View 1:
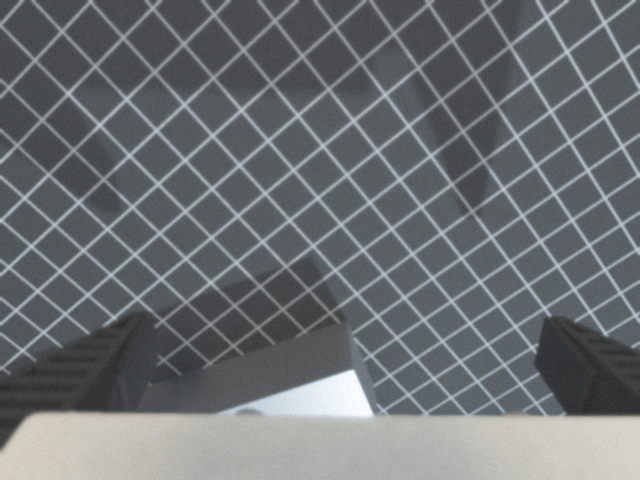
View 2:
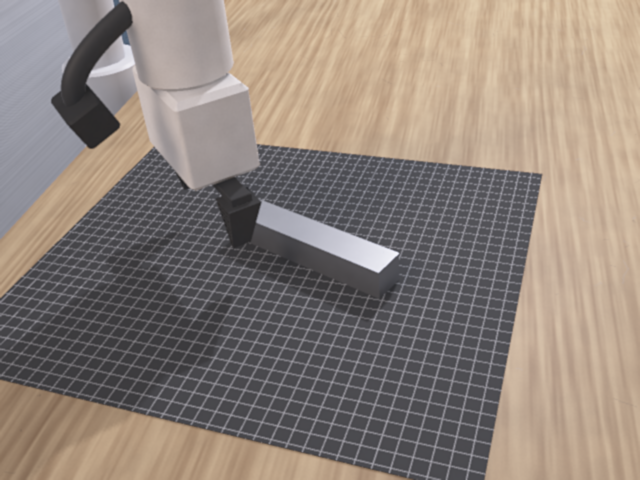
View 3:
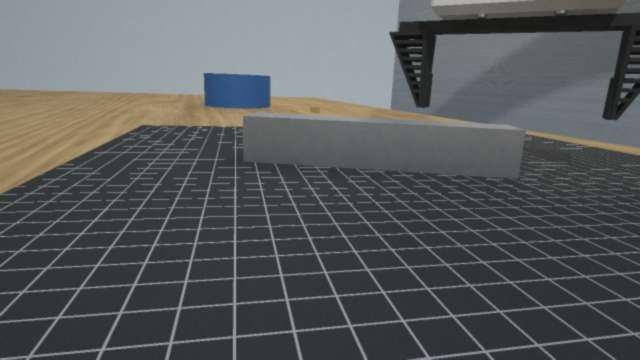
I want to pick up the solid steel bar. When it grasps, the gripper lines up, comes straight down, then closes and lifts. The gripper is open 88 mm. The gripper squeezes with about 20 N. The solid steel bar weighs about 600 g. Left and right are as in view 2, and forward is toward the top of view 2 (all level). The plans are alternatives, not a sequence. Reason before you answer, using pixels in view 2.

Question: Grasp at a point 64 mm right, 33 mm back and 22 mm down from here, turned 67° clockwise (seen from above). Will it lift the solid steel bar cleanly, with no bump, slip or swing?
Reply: Open fingertips: [262, 292] and [336, 227]
Their height above the table: 7 mm
Way in: clear.
The fingers overlap it by 16 mm from their tips.
Width at the pads: 24 mm
Once gripped, the pads press on it head-on.
Weight: about 600 g
Center of mass: [311, 244], 1 mm horizontally from the middle of where it's gripped
The pads can hold that.
Answer: Yes

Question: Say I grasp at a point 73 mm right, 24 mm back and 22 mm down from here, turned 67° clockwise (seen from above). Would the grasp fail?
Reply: Open fingertips: [276, 283] and [348, 220]
Their height above the table: 7 mm
Way in: clear.
The fingers overlap it by 16 mm from their tips.
Width at the pads: 24 mm
Once gripped, the pads press on it head-on.
Weight: about 600 g
Center of mass: [311, 244], 2 mm horizontally from the middle of where it's gripped
The pads can hold that.
Answer: No.

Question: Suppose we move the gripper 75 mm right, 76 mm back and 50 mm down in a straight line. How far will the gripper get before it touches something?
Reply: Path of the gripper's tip: [214, 213] to [321, 327]
Height above the table: 29 mm to -21 mm
After 46 mm, a finger hits the solid steel bar at [234, 209].
Answer: About 46 mm
